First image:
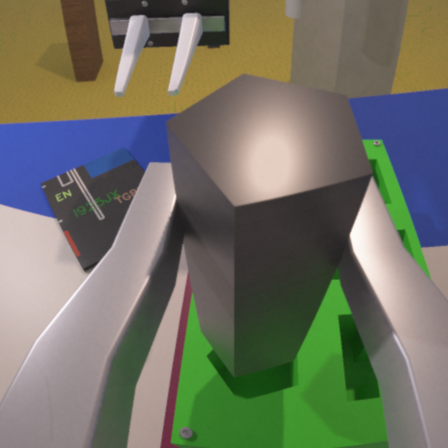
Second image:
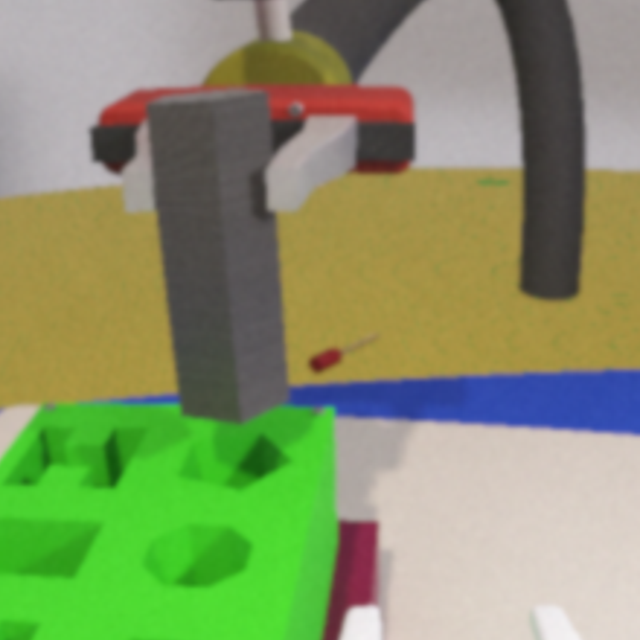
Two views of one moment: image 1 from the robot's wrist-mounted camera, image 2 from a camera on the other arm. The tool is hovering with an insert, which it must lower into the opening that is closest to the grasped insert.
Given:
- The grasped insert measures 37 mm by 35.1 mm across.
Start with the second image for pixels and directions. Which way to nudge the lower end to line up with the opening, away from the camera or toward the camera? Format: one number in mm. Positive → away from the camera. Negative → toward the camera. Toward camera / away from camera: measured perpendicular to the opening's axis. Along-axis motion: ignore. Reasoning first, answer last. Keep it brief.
The second image: lower end at x=233, y=401, opening at x=233, y=459
The first image: lower end at x=251, y=334, opening at x=256, y=358
Let g be the gap along the axis, d the offset away from the second image's camera, and s the offset to the right in the second image
s ≈ 1.7 mm
In the second image it looks 19.6 mm out along the axis: 0.87 g + 0.49 d = 19.6
In the first image it looks 10.1 mm out along the axis: 0.31 g - 0.92 d - 0.24 s = 10.1
Solving: g = 24.3 mm, d = -3.2 mm
So: 3.2
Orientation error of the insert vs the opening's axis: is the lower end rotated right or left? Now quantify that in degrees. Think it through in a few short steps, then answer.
Lower end at x=233, y=401
50 mm back along its center line: x=219, y=259
If it were straight, that would be at x=223, y=260
The difference has a component of 3.6 px left
At about 3.15 px/mm, that's 3.6 / 3.15 = 1.1 mm
Its top leans asin(1.1 / 50) = 1° that way, so its lower end points right
So: Right, 1°
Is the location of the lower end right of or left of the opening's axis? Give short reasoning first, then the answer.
Lower end at x=233, y=401, opening at x=233, y=459
Gap along the axis ≈ 24.3 mm
Pushed straight in, it lands at x=238, y=463
Its miss has a component of 4.7 px right
Scale that way ≈ 2.83 px/mm
Offset = 4.7 / 2.83 = 1.7 mm
So: Right
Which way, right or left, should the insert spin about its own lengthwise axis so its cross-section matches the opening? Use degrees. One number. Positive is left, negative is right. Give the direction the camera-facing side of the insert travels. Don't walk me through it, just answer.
1
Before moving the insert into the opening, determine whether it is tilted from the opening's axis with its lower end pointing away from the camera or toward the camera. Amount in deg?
Toward, 2°
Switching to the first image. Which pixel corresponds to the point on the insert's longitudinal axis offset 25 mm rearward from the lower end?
x=254, y=309
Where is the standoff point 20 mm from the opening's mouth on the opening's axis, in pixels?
x=257, y=343
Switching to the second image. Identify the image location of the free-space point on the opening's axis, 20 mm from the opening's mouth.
x=229, y=409
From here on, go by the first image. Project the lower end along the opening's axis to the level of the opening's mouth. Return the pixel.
x=251, y=353
